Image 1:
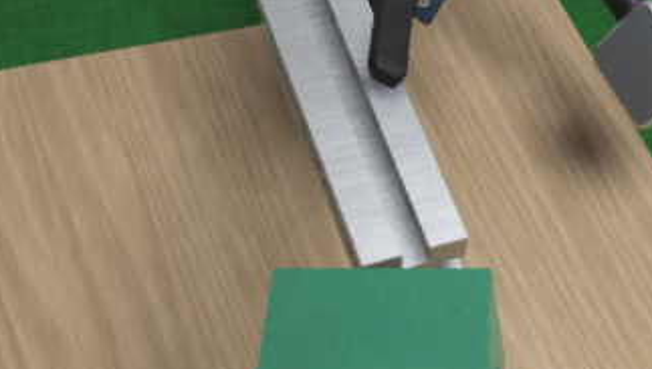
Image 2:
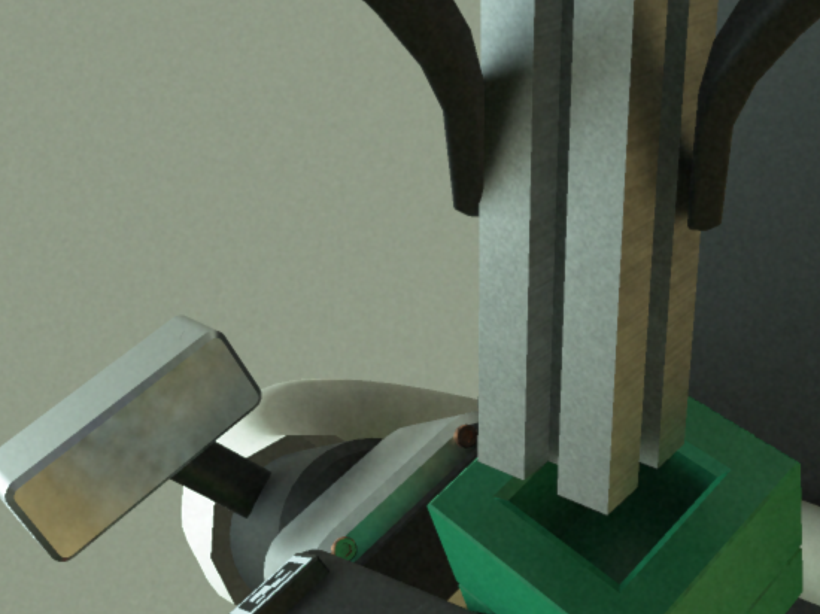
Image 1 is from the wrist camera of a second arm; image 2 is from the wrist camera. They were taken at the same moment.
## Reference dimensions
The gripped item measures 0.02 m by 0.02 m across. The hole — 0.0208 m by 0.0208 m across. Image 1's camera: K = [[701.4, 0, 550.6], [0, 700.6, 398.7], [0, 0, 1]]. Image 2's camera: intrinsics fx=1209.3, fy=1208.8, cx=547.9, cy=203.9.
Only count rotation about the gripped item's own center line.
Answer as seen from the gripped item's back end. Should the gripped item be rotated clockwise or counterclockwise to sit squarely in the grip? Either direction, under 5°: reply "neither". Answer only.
counterclockwise
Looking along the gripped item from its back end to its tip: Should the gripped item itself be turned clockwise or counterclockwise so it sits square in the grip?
counterclockwise
